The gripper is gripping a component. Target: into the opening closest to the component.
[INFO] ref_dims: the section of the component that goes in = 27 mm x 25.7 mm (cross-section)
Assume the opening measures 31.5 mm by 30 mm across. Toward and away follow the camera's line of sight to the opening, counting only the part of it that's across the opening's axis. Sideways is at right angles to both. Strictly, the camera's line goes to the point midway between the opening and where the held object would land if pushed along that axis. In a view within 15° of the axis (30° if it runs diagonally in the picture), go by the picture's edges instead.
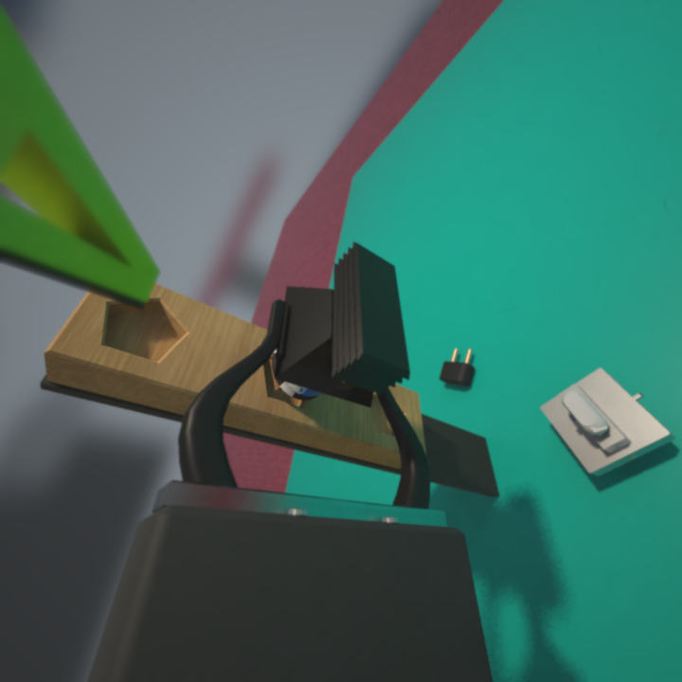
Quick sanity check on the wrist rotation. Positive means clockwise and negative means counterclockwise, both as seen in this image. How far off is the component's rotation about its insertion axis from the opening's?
-2.3°
